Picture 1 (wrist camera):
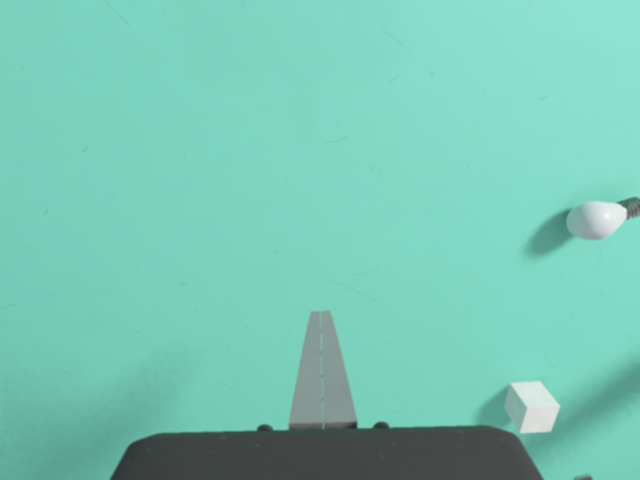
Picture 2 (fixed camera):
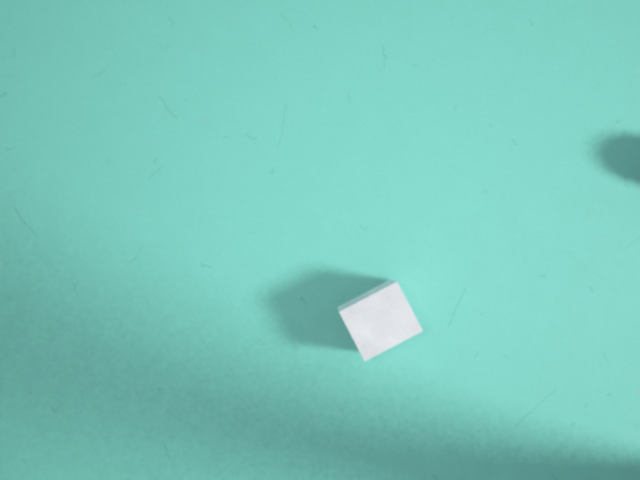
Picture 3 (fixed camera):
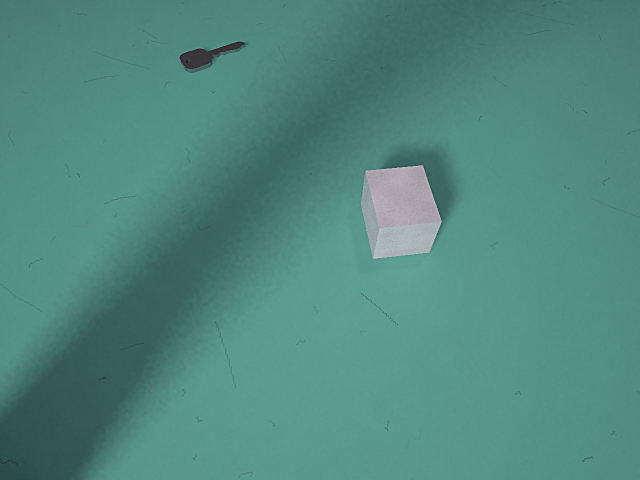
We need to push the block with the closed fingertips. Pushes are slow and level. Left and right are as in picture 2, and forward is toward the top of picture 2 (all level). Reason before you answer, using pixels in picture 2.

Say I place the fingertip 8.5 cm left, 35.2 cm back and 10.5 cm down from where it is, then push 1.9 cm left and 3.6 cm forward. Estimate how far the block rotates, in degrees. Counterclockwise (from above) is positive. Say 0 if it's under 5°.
Center of mass: (378, 318)
Path: (396, 387) to (366, 331)
Looking along the push, its line passes 1.1 cm left of the center of mass.
Pushing on the left turns it clockwise.
Answer: -23
